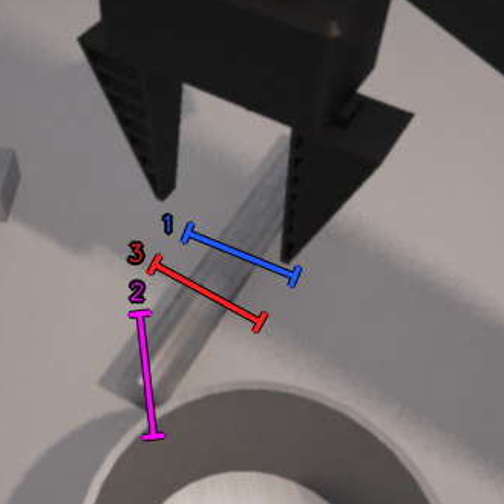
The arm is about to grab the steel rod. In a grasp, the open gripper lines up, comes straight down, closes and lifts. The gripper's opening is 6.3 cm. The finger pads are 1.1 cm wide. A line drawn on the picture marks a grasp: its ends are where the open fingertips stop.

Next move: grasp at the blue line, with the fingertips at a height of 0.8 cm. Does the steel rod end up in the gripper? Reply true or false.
true
